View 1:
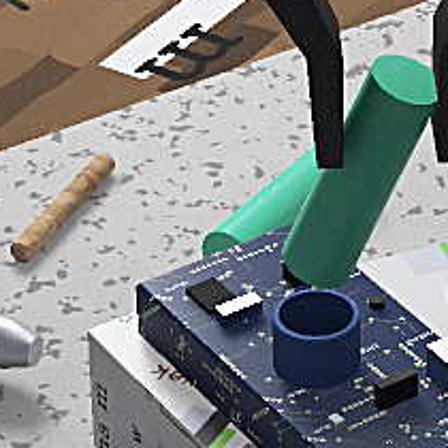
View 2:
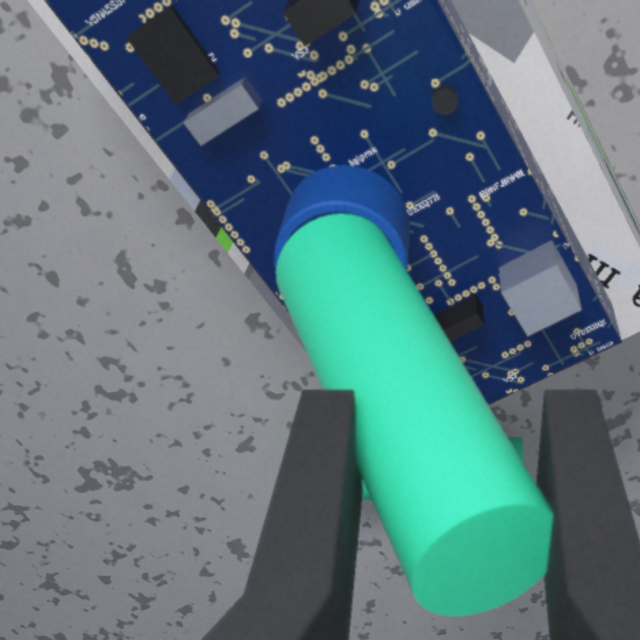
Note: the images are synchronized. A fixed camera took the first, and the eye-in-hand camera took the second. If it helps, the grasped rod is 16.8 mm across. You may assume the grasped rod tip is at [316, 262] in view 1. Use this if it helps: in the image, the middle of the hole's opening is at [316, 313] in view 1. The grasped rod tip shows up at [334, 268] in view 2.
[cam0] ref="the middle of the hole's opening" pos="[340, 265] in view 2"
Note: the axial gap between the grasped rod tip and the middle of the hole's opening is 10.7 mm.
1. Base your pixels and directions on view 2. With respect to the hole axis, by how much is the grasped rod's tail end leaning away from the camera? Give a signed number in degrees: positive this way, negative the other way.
1

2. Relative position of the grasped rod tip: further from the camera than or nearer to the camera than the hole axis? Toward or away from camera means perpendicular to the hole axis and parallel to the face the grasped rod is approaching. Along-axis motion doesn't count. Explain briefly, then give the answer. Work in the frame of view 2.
View 2: tip at [334, 268], hole at [340, 265]
View 1: tip at [316, 262], hole at [316, 313]
Let g be the gap along the axis, d the offset away from view 2's camera, and s the offset to the right in view 2
s ≈ -0.8 mm
In view 2 it looks 0.5 mm out along the axis: 0.47 g + 0.88 d = 0.5
In view 1 it looks 11.6 mm out along the axis: 0.8 g - 0.59 d - 0.11 s = 11.6
Solving: g = 10.6 mm, d = -5.1 mm
Answer: Nearer
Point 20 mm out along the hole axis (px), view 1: [315, 242]
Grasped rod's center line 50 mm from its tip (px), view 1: [396, 101]
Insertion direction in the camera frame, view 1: [-0.01, 0.88, 0.48]
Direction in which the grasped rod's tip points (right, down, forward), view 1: [-0.38, 0.78, 0.51]
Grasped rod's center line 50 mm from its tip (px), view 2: [465, 518]
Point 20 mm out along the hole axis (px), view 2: [328, 334]
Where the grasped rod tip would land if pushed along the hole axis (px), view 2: [341, 234]
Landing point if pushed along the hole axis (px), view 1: [316, 300]

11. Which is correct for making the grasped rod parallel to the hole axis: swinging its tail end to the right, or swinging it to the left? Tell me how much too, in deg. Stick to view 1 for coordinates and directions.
Left, 21°

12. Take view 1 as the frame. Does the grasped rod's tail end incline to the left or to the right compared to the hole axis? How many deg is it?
Right, 21°
